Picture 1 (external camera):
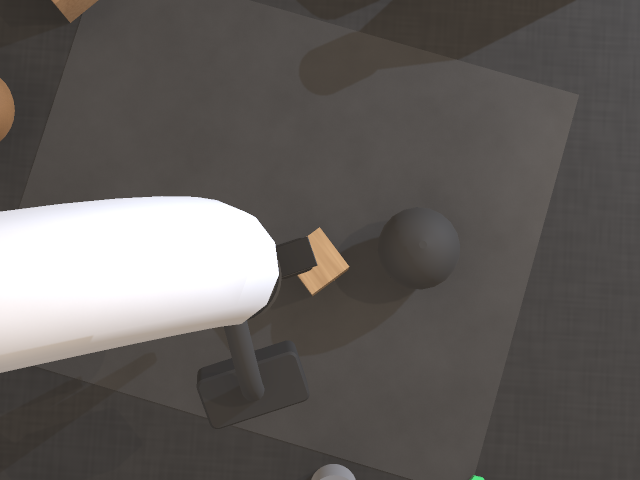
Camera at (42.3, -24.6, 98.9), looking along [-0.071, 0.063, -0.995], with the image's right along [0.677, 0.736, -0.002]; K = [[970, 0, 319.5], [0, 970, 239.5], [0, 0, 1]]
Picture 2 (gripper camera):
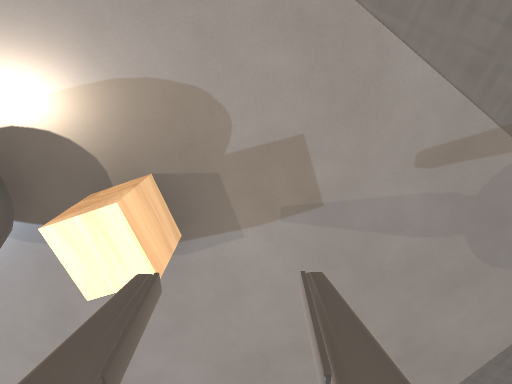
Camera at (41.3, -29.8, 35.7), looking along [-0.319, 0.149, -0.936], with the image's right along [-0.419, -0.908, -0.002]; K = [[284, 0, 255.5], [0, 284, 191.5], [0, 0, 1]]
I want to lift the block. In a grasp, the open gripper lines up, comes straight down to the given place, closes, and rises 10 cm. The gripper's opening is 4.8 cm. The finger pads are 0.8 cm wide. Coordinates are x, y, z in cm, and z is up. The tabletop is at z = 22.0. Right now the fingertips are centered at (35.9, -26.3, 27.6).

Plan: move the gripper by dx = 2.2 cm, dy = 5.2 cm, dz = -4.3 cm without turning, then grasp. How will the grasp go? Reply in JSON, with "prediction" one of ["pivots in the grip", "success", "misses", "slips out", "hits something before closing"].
{"prediction": "success"}
